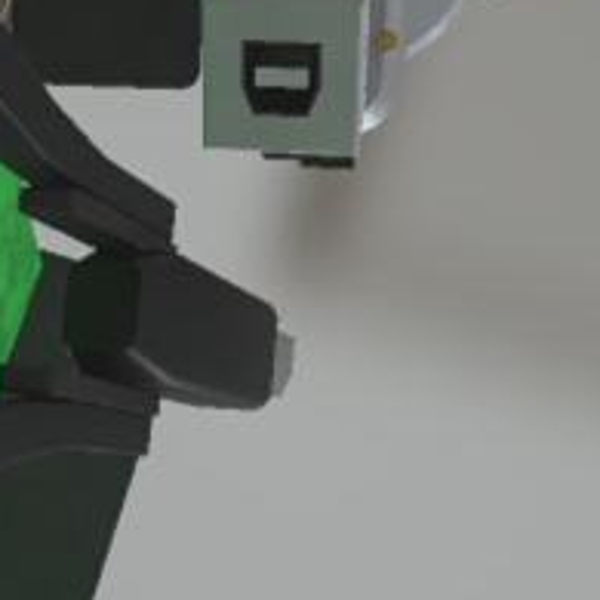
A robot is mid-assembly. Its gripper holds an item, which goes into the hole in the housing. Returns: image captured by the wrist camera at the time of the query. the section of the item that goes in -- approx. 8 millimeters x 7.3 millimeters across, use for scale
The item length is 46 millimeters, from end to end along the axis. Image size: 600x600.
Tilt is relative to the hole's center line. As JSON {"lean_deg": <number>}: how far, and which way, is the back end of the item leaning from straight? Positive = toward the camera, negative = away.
{"lean_deg": 28}
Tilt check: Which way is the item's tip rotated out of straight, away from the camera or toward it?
The tip is rotated 28° away from the camera.
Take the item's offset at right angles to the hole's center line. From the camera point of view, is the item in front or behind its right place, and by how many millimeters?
Behind, 31 mm
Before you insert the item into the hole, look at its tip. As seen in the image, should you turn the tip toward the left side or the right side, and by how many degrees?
The left side, 21 degrees
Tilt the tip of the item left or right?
Left
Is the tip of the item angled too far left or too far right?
Too far right
